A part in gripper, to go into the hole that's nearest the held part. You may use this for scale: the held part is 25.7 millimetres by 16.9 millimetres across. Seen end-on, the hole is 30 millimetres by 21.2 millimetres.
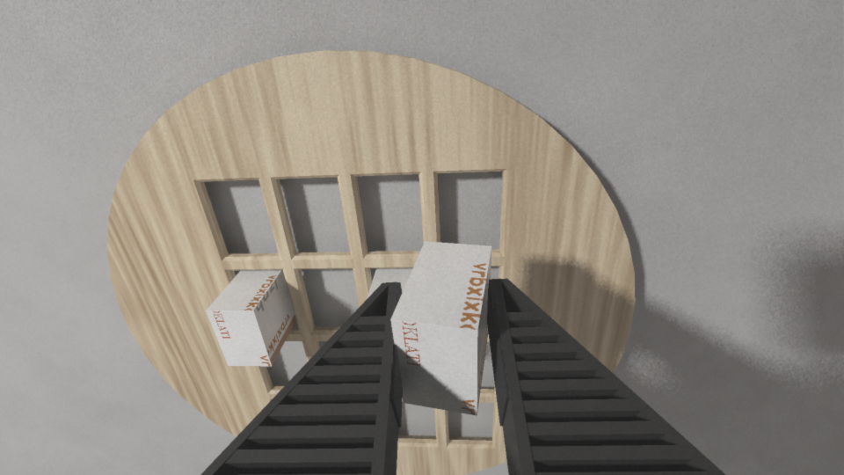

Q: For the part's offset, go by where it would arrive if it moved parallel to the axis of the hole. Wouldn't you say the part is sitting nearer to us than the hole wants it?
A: No

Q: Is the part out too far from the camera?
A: Yes

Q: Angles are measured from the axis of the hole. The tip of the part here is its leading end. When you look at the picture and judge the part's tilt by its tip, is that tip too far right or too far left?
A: The tip is too far right.

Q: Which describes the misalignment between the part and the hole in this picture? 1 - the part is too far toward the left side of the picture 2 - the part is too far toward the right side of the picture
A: 1

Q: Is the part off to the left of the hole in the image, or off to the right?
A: It's off to the left.

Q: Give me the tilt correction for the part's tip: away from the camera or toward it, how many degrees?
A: Away from the camera, 3°

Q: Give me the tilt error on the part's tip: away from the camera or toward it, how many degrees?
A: Toward the camera, 3°

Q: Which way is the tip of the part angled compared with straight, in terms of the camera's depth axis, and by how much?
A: Toward the camera, 3°
